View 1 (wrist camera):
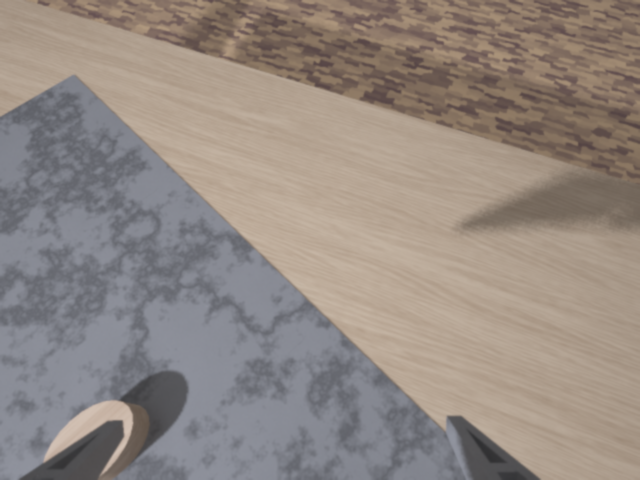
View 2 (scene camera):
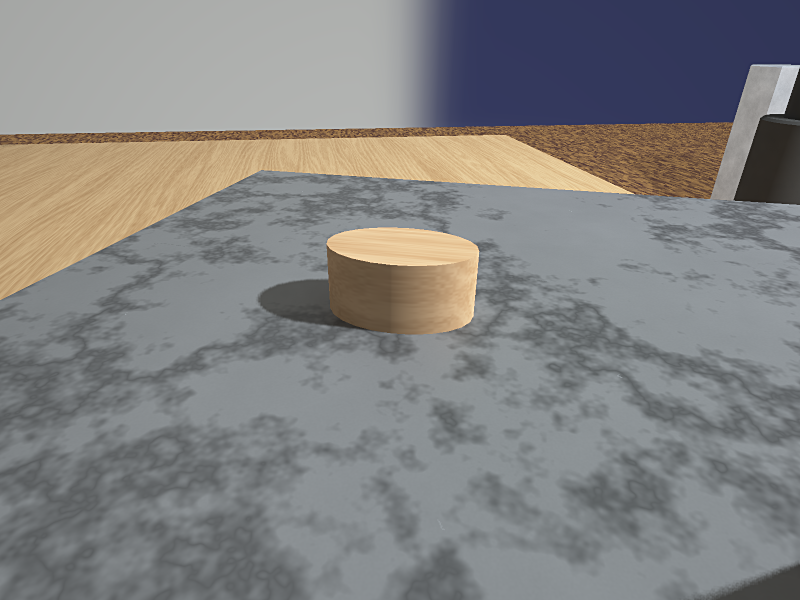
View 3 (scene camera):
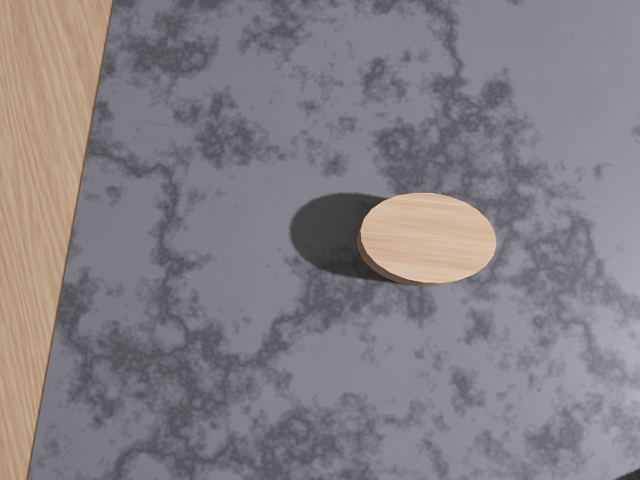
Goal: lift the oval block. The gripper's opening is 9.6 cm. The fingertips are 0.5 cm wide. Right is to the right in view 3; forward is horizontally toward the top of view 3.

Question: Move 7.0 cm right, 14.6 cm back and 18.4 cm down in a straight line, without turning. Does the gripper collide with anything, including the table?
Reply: Yes.
